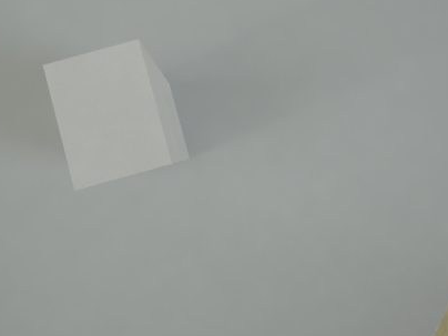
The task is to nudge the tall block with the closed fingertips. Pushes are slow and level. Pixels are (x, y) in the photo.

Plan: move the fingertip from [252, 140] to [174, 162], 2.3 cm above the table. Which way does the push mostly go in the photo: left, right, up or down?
left

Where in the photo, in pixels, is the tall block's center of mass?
[133, 123]

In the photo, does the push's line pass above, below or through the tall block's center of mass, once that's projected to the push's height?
Below it

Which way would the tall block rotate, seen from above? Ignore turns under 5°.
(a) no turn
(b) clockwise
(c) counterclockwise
b
